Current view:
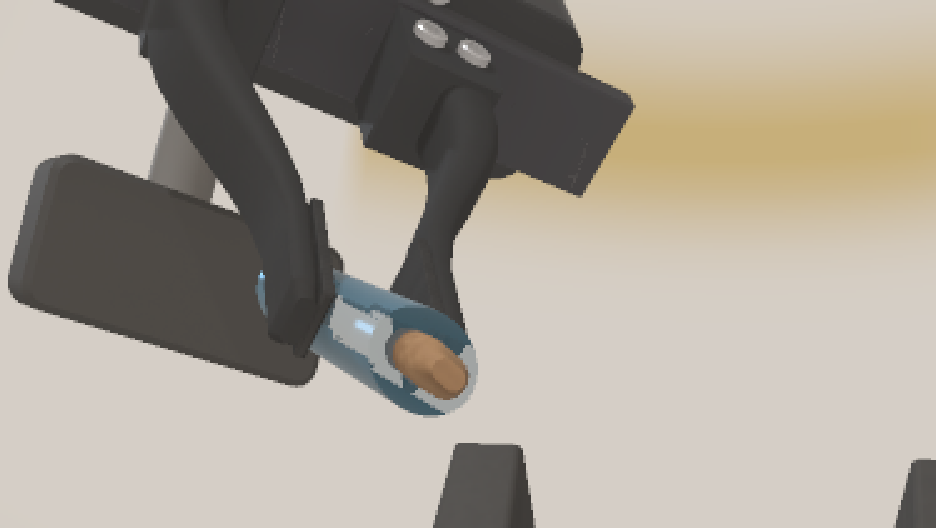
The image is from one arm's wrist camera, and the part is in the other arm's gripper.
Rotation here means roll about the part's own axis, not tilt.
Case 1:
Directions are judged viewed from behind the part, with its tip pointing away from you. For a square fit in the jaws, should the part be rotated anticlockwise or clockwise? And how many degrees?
21° clockwise
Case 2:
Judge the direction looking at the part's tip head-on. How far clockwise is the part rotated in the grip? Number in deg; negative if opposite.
21
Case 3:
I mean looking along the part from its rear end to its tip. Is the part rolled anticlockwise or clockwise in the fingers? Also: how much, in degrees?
21° anticlockwise
